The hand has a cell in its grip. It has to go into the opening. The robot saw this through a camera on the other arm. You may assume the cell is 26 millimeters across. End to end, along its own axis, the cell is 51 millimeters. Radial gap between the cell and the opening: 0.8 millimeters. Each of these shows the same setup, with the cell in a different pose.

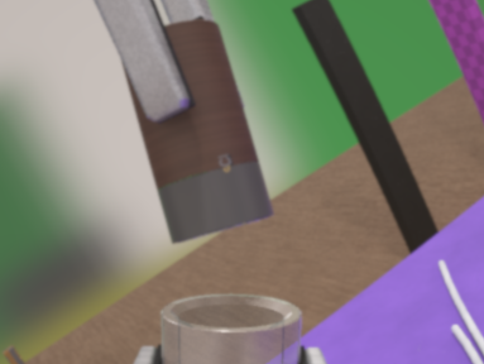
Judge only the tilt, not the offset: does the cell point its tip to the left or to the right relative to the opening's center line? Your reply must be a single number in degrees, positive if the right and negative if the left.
16
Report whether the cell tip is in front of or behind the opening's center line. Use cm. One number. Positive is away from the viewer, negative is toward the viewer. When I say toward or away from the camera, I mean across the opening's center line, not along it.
-0.53
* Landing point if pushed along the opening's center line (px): [223, 315]
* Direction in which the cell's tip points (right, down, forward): [0.27, 0.96, 0.04]
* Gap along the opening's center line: 2.17 cm

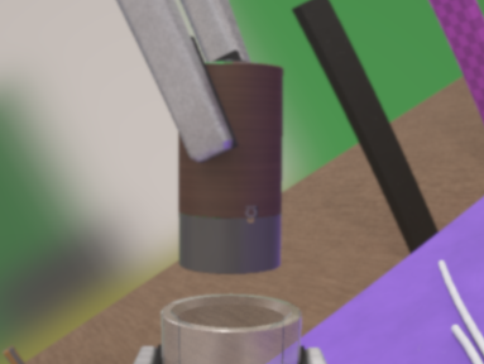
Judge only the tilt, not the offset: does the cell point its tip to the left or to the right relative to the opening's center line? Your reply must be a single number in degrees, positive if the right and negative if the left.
0
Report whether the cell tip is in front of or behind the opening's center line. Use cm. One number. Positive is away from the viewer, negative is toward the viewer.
0.02
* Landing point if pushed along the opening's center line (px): [229, 310]
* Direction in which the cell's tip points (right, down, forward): [-0.01, 0.98, 0.19]
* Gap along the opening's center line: 1.20 cm

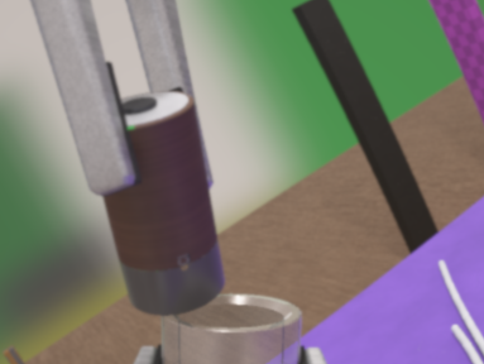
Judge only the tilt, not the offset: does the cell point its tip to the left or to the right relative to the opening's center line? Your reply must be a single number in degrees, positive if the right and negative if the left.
9
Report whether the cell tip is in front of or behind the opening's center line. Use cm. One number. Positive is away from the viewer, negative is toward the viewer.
0.56
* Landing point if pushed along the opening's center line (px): [176, 305]
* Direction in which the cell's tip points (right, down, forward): [0.14, 0.85, 0.51]
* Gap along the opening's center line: 0.47 cm

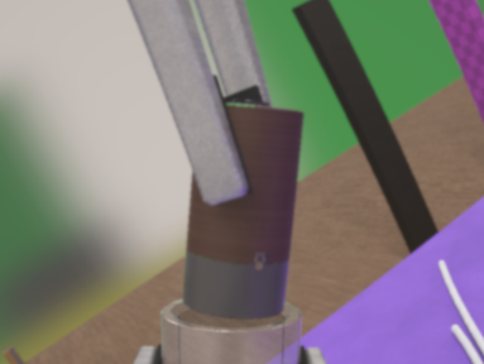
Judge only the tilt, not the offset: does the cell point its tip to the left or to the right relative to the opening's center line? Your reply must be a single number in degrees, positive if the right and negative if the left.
-5
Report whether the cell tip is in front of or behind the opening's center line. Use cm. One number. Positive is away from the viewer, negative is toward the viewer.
-0.25
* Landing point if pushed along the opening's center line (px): [233, 312]
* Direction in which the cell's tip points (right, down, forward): [-0.09, 0.97, 0.21]
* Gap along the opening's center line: 0.21 cm
